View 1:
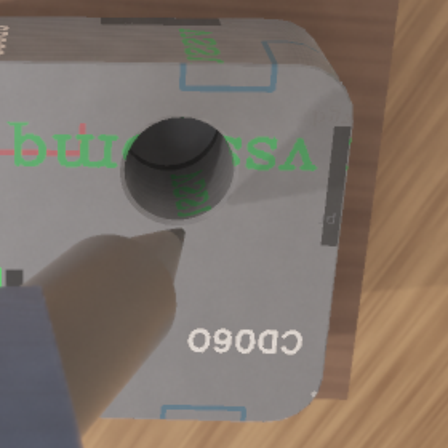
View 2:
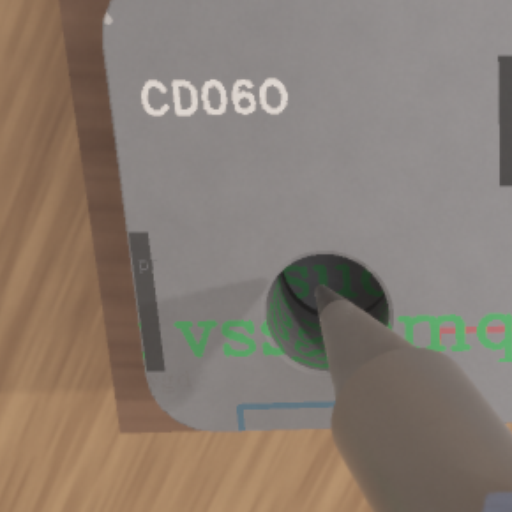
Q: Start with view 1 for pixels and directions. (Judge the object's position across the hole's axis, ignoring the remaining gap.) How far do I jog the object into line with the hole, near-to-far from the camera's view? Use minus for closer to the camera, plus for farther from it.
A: -7 mm

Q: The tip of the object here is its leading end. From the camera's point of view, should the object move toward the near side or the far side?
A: Toward the near side.

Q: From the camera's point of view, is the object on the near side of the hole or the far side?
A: The far side.

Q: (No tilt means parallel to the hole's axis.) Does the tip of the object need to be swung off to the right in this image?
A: No.

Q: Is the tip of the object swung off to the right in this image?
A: Yes.

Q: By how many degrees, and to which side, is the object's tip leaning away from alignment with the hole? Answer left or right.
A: 17 degrees, right

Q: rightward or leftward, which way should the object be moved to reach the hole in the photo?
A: rightward

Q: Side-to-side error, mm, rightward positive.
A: -2 mm

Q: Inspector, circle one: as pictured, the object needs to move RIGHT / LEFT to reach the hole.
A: Right

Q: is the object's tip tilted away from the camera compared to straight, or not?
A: yes

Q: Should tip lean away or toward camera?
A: toward

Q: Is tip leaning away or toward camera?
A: away
